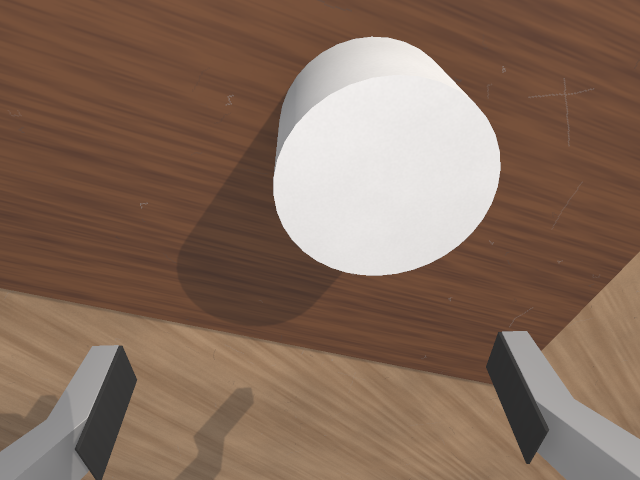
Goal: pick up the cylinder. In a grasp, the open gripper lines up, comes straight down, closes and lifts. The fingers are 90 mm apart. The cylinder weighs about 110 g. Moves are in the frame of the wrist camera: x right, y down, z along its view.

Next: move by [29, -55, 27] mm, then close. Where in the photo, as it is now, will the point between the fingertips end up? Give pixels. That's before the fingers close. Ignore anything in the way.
[407, 157]

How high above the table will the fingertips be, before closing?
20 mm

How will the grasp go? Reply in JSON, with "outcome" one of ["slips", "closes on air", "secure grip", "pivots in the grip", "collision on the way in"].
{"outcome": "secure grip"}
